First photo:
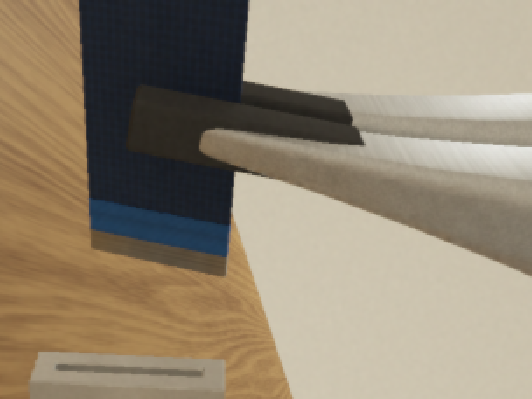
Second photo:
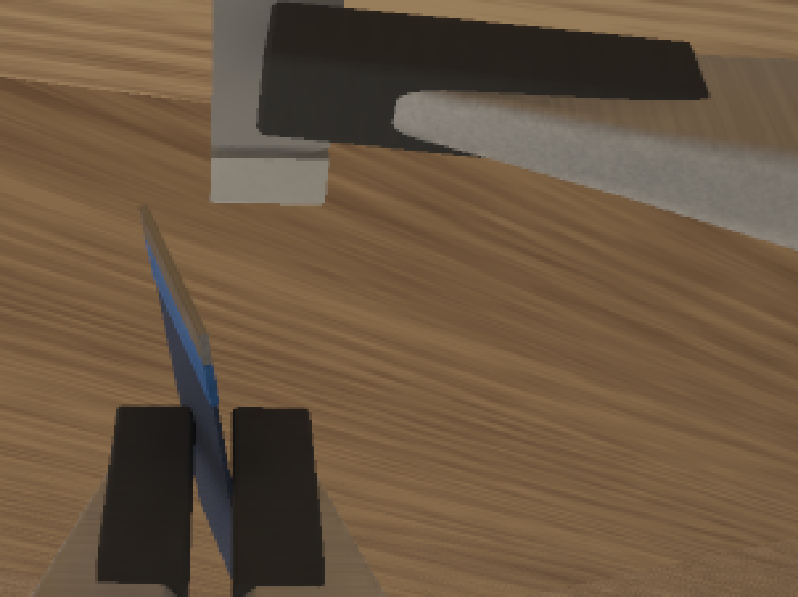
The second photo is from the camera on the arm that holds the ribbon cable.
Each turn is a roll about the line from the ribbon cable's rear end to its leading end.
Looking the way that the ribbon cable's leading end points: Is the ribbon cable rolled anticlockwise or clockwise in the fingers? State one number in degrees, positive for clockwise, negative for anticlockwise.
17
